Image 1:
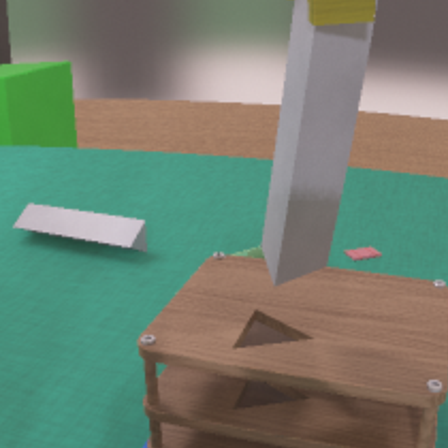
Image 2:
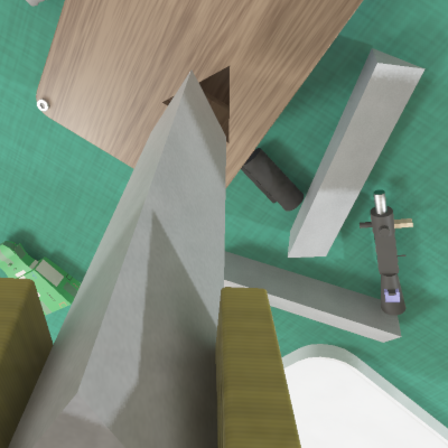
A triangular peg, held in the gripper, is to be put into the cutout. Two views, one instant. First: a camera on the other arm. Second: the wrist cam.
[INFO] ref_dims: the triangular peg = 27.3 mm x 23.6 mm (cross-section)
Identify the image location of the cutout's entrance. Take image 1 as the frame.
(267, 331)
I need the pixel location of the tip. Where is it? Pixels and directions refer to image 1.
(287, 266)
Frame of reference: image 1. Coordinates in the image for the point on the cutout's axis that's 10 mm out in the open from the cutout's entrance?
(268, 309)
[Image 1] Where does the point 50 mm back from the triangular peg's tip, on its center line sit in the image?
(308, 145)
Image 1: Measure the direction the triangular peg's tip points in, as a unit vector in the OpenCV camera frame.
[-0.08, 0.80, 0.59]
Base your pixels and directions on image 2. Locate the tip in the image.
(189, 114)
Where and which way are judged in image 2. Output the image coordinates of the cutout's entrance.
(206, 104)
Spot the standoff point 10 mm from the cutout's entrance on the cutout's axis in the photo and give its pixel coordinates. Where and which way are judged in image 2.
(200, 113)
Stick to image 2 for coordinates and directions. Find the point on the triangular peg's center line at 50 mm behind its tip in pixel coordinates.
(173, 176)
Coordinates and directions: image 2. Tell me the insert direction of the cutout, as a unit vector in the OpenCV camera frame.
[0.26, -0.50, 0.83]
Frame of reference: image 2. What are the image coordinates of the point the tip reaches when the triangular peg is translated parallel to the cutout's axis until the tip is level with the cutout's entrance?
(207, 88)
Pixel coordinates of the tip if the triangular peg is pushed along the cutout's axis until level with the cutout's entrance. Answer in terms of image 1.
(285, 330)
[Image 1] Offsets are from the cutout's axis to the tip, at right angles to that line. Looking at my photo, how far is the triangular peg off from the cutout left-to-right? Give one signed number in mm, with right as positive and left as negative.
+7.0 mm
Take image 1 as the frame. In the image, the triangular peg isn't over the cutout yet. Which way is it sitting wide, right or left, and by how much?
Right, 7.0 mm
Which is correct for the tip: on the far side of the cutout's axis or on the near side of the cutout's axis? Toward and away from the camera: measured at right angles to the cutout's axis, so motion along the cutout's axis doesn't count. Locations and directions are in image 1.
Far side
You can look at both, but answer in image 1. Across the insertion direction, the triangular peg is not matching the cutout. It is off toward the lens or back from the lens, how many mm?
Back from the lens, 1.5 mm.
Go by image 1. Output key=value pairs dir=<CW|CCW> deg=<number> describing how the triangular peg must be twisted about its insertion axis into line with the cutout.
dir=CW deg=26
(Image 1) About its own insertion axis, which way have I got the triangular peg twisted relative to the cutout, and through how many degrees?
Counterclockwise, through 26 degrees.
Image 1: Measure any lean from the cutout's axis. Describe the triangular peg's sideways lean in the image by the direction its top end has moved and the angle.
Right, 7°
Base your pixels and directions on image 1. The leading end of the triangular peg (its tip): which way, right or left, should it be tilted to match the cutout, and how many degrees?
Right, 7°
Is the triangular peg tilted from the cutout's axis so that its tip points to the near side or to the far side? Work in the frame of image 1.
Far side
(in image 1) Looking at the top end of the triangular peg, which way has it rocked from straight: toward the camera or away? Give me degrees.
Toward the camera, 9°
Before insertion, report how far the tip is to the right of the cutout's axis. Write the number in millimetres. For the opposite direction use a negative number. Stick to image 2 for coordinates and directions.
0.3
